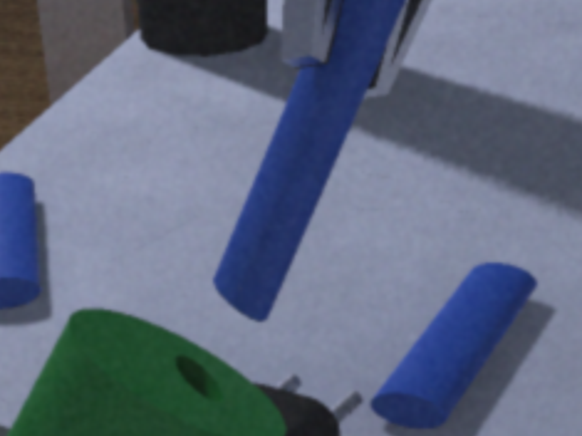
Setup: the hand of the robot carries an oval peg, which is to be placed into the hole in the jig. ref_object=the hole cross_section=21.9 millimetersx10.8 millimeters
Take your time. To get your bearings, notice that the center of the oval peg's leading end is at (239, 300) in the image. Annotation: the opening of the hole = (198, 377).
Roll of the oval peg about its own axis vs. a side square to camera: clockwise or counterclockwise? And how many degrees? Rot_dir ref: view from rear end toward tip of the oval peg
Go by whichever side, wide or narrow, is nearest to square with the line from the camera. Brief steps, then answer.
Across its tip, its midline runs from (221, 296) to (256, 304)
Square to the camera, that would run from (220, 292) to (258, 309)
So it's rolled about 33° counterclockwise
Answer: Counterclockwise, 33°
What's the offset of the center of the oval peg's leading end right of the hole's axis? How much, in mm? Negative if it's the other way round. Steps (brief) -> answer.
Tip at (239, 300), hole at (198, 377)
Gap along the axis ≈ 20.1 mm
Pushed straight in, it lands at (197, 375)
Its miss has a component of 2.7 px left
Scale that way ≈ 4.45 px/mm
Offset = 2.7 / 4.45 = 0.6 mm
Answer: -0.6
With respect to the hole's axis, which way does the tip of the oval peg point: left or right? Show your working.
Tip at (239, 300)
50 mm back along its center line: (327, 93)
If it were straight, that would be at (350, 103)
The difference has a component of 25.0 px left
At about 4.74 px/mm, that's 25.0 / 4.74 = 5.3 mm
Its rear end leans asin(5.3 / 50) = 6° that way, so its tip points right
Answer: Right
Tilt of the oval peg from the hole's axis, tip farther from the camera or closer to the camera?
Farther
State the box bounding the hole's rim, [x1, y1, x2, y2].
[174, 355, 222, 401]
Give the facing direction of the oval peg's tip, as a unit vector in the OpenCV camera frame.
[-0.41, 0.84, 0.36]
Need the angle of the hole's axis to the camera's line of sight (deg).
72°
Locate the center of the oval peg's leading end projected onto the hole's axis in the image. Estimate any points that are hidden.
(241, 302)
